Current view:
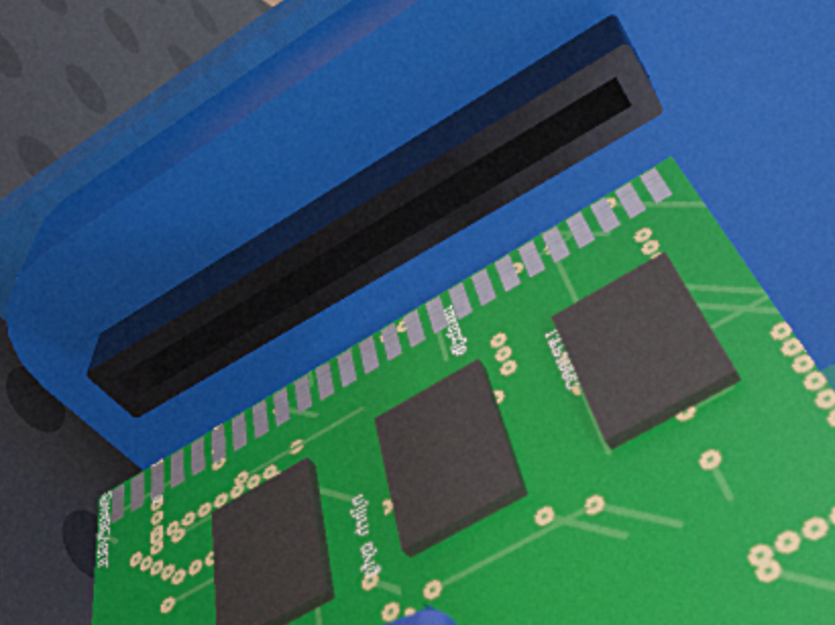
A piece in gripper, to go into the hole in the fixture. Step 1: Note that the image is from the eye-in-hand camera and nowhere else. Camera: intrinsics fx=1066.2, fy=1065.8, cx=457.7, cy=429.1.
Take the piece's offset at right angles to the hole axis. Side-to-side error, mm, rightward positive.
2 mm
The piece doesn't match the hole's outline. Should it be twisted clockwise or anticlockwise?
anticlockwise
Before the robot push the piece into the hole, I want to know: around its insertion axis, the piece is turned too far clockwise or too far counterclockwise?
Too far clockwise
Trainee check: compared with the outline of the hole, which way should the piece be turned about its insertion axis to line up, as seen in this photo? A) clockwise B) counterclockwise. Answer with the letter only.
B
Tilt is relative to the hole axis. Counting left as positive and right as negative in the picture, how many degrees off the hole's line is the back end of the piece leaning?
-9°
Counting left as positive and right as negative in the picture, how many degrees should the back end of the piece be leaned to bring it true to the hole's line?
9°
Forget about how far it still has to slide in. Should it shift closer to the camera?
No
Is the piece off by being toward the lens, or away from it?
Toward the lens, 1 mm.
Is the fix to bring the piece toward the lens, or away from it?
Away from the lens, 1 mm.
